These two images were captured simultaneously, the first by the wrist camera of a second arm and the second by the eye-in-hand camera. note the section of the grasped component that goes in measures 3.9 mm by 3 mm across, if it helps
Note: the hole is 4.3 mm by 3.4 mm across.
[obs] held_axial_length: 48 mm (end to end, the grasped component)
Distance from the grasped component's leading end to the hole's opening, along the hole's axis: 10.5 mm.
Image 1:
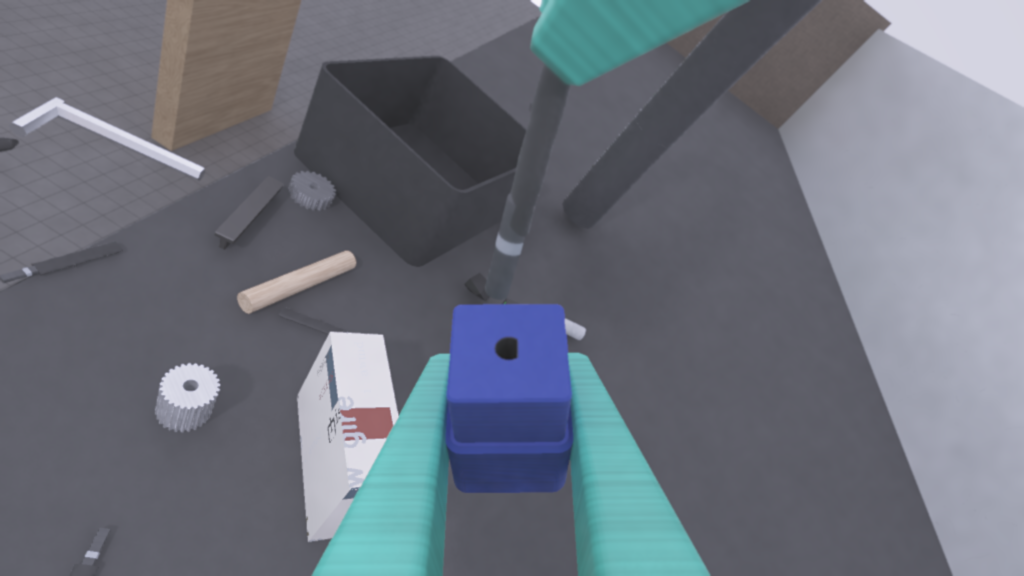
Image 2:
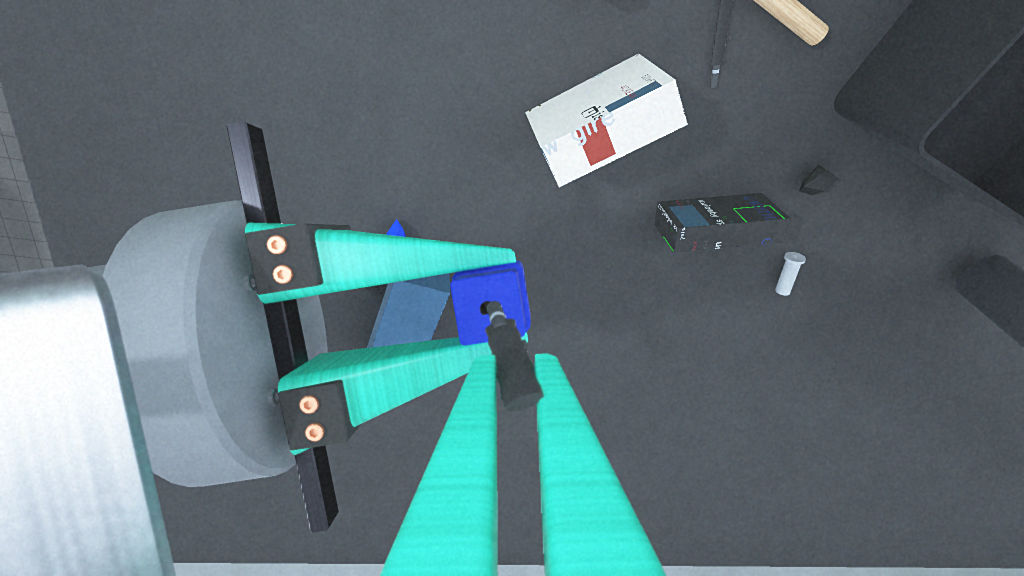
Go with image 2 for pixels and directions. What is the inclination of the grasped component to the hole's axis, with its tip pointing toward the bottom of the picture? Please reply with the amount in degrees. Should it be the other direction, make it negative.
-11

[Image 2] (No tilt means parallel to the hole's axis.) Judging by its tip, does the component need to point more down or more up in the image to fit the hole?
down

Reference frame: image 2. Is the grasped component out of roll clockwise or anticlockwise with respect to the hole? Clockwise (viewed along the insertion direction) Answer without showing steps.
anticlockwise

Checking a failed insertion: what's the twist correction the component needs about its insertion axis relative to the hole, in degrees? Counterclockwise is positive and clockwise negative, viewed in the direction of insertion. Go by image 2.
-10°

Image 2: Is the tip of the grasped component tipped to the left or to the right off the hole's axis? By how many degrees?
10 degrees left

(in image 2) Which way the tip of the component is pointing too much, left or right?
It points too much to the left.

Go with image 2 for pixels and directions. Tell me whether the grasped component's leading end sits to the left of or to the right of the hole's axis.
right

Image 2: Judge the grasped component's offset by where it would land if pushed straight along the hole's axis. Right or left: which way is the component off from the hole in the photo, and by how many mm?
Right, 2.5 mm

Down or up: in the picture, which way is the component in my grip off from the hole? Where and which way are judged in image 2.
up

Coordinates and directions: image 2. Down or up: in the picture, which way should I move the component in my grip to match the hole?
down
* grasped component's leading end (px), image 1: (497, 291)
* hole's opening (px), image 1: (508, 348)
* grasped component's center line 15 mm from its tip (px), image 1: (521, 204)
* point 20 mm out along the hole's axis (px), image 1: (508, 258)
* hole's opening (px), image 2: (487, 309)
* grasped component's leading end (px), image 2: (494, 307)
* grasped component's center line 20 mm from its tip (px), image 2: (504, 338)
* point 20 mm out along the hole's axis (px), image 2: (481, 321)
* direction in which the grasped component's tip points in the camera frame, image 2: [-0.14, -0.30, 0.94]
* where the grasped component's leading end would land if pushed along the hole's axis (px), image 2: (496, 302)
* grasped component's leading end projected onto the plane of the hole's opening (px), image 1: (498, 334)

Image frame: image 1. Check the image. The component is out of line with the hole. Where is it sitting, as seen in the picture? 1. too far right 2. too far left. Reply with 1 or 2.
2

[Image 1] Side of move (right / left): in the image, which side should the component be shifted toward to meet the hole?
Right
